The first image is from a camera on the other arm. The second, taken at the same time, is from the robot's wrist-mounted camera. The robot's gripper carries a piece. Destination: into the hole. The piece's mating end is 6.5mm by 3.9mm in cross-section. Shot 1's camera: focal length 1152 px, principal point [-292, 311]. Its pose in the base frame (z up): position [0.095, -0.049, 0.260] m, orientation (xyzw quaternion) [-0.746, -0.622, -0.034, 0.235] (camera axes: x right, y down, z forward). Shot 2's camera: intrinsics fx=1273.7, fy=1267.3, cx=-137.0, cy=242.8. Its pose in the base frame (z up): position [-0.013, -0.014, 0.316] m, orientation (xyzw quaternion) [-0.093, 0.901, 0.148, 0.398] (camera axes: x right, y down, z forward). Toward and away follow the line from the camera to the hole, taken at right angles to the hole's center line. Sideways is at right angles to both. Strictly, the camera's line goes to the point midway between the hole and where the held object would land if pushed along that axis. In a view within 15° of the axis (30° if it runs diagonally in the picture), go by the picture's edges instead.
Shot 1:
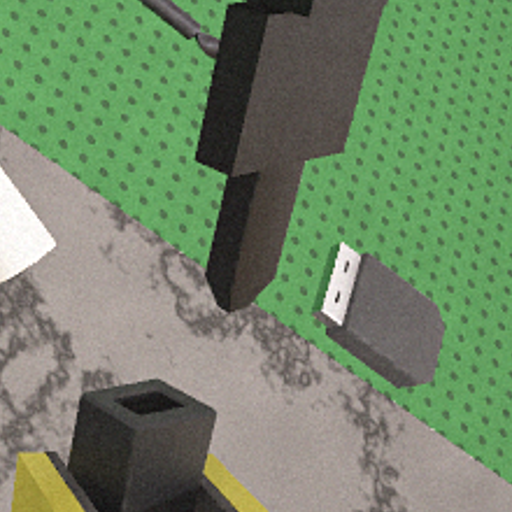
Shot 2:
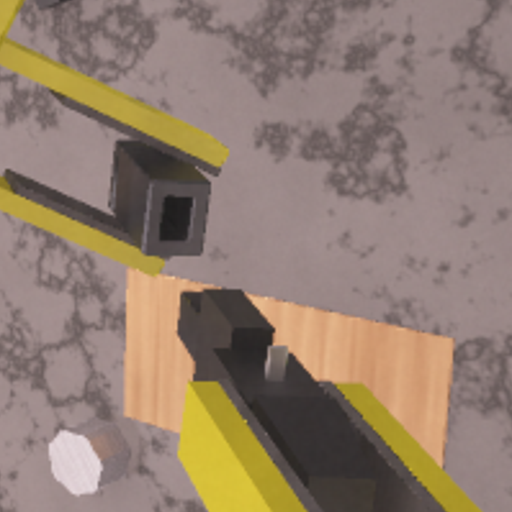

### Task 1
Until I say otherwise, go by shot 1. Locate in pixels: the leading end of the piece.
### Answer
[232, 307]

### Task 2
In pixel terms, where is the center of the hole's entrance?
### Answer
[148, 401]

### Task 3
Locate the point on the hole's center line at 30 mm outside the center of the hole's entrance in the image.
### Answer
[205, 129]

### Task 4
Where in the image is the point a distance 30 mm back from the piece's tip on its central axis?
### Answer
[299, 33]

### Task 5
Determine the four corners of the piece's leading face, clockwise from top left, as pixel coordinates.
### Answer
[217, 306], [235, 301], [247, 307], [228, 312]

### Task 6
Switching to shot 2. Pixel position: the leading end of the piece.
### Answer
[187, 305]

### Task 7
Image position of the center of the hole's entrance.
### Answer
[177, 219]

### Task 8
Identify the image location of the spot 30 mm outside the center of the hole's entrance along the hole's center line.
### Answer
[244, 297]

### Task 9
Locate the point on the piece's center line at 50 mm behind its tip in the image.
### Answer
[287, 450]

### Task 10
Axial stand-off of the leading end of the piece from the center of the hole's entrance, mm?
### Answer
10 mm

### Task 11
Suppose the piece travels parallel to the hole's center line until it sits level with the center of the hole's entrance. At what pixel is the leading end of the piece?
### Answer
[168, 279]

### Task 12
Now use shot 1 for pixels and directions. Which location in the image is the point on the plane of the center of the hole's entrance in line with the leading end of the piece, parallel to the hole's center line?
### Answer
[213, 388]

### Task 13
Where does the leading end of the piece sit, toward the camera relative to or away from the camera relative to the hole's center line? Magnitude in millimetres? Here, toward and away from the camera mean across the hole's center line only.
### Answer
Away, 7 mm

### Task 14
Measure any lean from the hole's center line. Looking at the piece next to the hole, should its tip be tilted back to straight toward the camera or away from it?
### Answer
Its tip should be tilted back toward the camera.

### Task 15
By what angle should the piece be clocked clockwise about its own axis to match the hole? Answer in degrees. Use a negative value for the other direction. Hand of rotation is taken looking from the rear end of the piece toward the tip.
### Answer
0
